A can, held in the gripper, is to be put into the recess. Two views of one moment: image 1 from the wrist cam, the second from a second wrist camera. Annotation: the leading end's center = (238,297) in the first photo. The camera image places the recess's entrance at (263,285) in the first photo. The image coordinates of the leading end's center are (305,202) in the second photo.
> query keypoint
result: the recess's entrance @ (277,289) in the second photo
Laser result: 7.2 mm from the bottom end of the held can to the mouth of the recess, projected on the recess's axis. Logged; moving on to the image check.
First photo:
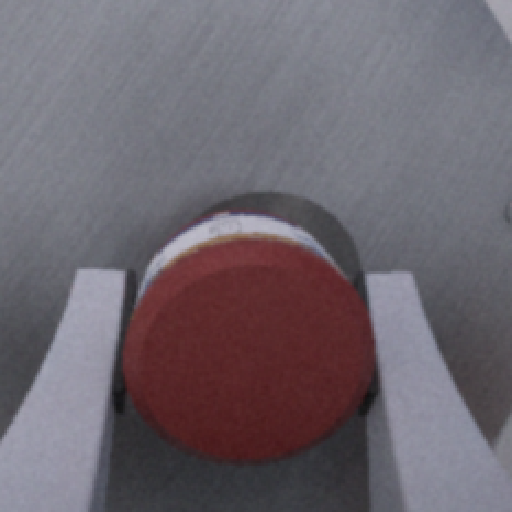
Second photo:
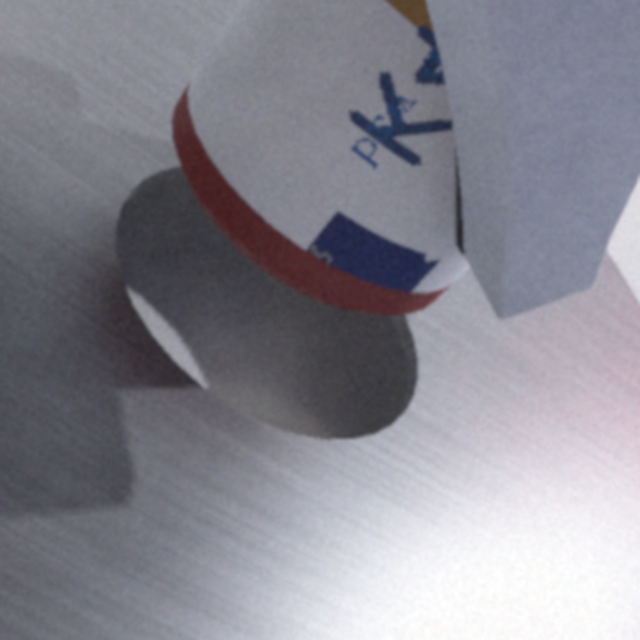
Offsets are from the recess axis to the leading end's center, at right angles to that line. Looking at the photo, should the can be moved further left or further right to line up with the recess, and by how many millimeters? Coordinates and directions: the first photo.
Further right, 4 mm
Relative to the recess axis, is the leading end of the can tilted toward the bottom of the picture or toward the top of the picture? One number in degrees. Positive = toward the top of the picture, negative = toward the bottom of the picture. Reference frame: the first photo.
0
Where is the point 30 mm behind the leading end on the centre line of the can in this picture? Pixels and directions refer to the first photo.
(250,357)
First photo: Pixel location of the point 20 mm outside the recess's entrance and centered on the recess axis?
(274,318)
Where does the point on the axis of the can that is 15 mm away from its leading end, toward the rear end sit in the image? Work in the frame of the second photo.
(404,78)
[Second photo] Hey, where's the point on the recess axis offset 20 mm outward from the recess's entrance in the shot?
(407,130)
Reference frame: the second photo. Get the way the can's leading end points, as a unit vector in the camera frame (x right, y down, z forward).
[-0.63, 0.65, 0.42]
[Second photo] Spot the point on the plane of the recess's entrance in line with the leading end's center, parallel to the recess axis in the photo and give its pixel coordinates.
(264,255)
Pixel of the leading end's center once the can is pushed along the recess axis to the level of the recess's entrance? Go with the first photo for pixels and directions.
(236,286)
